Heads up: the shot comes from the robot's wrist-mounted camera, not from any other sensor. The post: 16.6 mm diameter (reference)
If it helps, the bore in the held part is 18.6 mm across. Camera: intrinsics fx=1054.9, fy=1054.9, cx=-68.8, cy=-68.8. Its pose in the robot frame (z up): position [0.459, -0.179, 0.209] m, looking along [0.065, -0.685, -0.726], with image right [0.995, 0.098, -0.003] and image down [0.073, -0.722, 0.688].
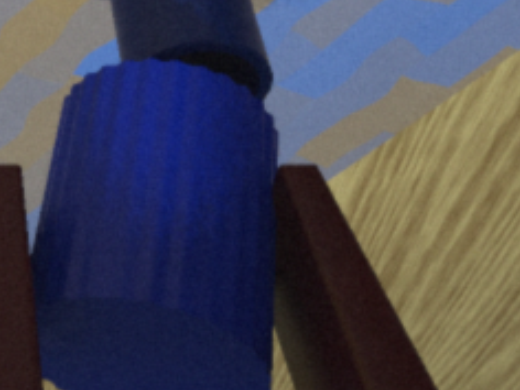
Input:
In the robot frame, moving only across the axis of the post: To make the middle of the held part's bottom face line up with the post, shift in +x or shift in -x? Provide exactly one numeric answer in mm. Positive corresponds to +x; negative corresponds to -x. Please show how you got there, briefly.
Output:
Move right ≈ 4.4 mm, along [0.93, 0.37, 0.00]
Move away from the camera ≈ 1.6 mm, along [0.37, -0.93, 0.00]
x: 4.4 × 0.93 + 1.6 × 0.37 = 4.7 mm
Final answer: 4.7
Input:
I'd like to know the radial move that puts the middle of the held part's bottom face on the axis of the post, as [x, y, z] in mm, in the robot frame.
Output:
[4.6, 0.2, 0.0]
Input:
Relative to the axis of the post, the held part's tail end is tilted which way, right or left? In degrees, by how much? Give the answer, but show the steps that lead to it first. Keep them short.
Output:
Leading end at (166,129)
20 mm back along its center line: (147,295)
If it were straight, that would be at (199,300)
The difference has a component of 50.4 px left
At about 10.5 px/mm, that's 50.4 / 10.5 = 4.8 mm
Its tail end leans asin(4.8 / 20) = 14° that way, so its leading end points right
Final answer: Left, 14 deg
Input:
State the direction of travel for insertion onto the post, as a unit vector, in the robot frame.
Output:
[0.00, 0.00, -1.00]
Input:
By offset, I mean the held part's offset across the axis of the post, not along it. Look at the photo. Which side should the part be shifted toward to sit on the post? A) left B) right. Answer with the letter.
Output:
B
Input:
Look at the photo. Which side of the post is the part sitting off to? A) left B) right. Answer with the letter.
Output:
A
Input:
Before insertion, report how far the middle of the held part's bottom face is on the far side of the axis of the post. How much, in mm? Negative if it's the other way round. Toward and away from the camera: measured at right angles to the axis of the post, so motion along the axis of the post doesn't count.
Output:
-1.6
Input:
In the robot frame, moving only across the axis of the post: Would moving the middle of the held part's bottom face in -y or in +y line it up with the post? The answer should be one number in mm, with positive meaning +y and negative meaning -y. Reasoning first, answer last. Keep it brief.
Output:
Move right ≈ 4.4 mm, along [0.93, 0.37, 0.00]
Move away from the camera ≈ 1.6 mm, along [0.37, -0.93, 0.00]
y: 4.4 × 0.37 + 1.6 × -0.93 = 0.1 mm
Final answer: 0.1
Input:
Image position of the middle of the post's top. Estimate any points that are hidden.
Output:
(199,89)
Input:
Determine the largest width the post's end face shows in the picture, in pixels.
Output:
149 px
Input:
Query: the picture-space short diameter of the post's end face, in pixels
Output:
88 px
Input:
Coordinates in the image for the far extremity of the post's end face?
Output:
(207,131)
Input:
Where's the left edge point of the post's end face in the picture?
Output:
(126,102)
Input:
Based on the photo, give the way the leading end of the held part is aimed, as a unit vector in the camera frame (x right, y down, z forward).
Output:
[0.25, -0.67, 0.70]
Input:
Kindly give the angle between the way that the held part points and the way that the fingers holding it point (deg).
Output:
19 deg
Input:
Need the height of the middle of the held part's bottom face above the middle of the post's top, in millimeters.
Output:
5.7 mm
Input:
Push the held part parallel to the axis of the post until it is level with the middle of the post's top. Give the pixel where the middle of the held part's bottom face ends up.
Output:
(158,88)
